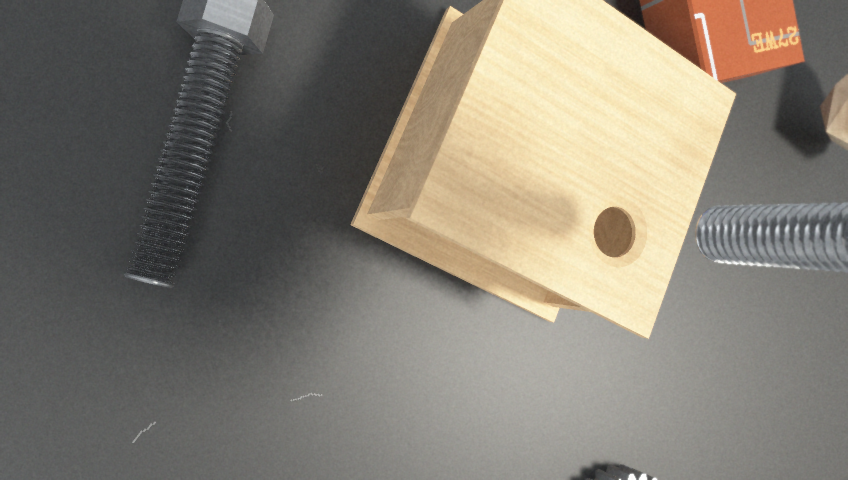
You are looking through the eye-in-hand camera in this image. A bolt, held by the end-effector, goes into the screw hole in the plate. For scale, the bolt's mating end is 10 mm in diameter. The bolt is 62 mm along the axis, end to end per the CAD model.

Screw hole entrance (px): [618, 231]
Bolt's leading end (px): [716, 233]
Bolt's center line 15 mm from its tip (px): [787, 235]
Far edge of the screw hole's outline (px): [639, 231]
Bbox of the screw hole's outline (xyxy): [597, 206, 639, 257]
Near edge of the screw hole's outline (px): [597, 232]
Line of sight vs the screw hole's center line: 37 deg
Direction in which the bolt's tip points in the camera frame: [-0.35, -0.03, 0.94]
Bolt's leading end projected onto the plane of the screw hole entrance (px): [623, 236]
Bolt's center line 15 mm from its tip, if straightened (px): [789, 231]
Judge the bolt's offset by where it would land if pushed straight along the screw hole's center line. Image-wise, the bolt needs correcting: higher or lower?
Higher
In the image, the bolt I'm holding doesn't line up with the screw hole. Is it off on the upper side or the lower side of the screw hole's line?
lower
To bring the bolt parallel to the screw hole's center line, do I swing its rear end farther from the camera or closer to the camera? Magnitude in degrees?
2 deg farther
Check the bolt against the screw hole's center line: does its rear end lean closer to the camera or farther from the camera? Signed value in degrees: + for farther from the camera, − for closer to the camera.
-2
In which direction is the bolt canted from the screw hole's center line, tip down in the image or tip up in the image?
Up
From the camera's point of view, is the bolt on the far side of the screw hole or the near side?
The far side
